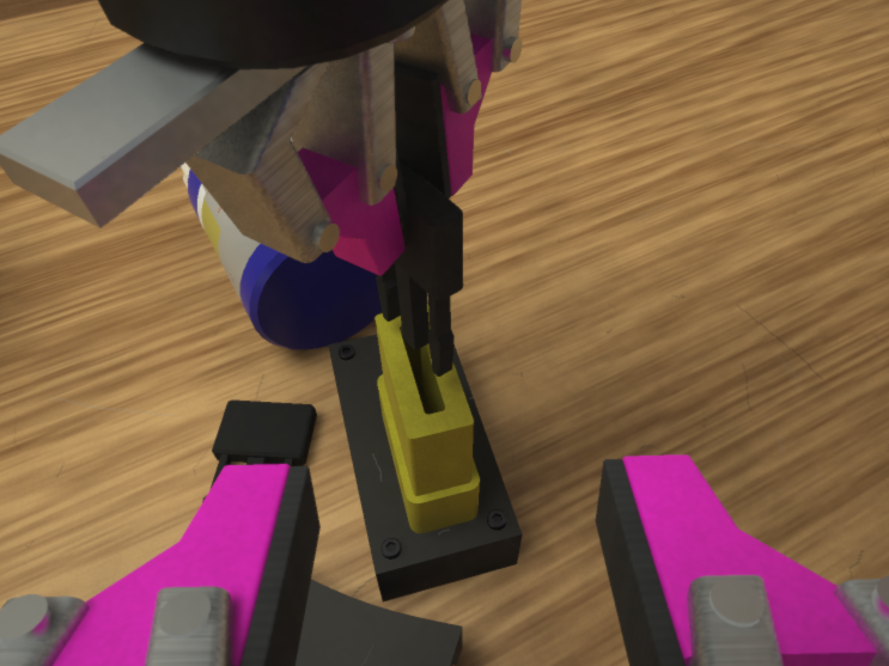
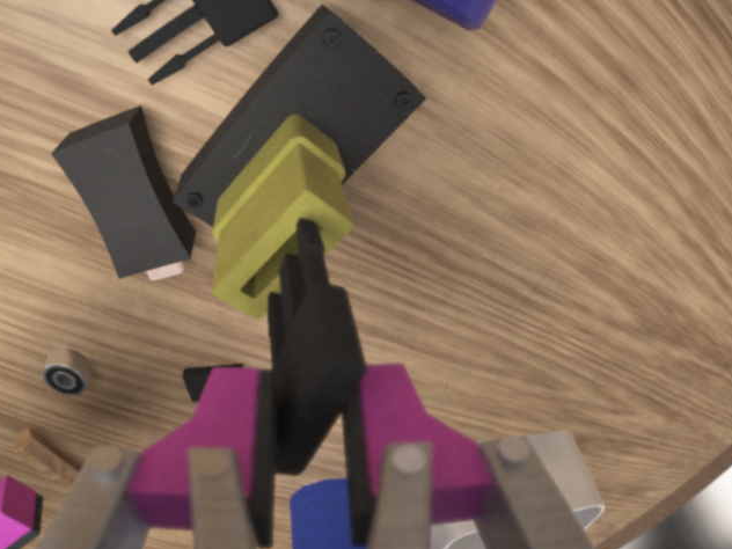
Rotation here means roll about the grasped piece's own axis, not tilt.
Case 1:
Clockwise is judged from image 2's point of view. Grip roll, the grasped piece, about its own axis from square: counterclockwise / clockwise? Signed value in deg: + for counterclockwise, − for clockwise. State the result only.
-21

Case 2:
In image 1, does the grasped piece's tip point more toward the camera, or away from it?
away

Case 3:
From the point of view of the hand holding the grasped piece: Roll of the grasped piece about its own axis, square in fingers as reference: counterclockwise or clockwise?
clockwise

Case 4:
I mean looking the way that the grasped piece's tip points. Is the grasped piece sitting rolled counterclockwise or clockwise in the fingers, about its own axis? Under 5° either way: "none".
clockwise

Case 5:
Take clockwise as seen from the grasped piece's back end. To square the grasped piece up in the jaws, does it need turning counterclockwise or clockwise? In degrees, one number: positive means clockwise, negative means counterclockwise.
-21
